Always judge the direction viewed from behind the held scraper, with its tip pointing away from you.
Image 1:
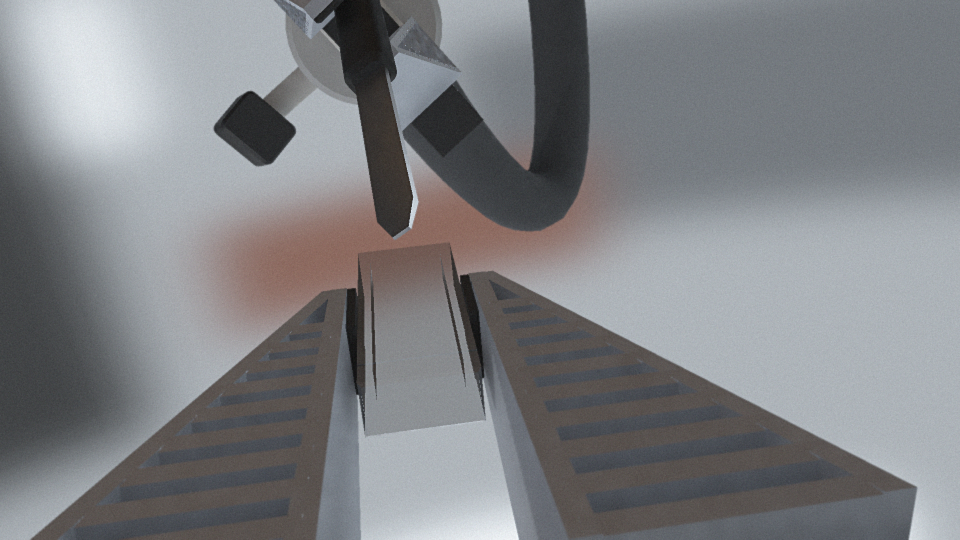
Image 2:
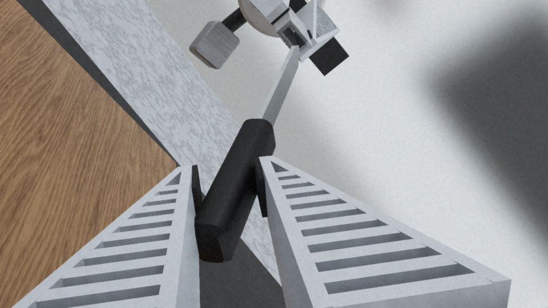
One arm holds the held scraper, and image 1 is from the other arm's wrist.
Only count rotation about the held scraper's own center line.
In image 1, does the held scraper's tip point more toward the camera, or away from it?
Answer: Toward
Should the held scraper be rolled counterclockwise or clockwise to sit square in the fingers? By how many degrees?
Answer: 6° clockwise
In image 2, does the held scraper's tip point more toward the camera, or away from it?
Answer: Away
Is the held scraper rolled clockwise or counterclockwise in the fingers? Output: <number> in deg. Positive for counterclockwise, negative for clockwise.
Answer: 6
